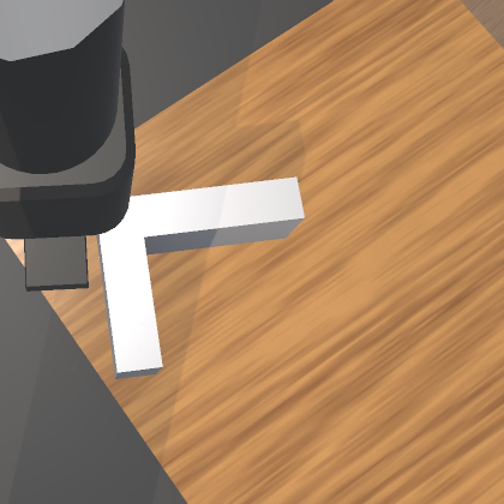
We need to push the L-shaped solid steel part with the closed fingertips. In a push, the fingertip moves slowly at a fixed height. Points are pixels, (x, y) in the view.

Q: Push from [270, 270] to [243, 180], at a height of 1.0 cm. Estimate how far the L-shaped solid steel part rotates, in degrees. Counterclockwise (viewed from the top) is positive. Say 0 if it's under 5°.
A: 33

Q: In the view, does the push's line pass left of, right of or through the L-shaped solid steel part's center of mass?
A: Right of it

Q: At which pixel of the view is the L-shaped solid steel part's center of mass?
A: [169, 254]
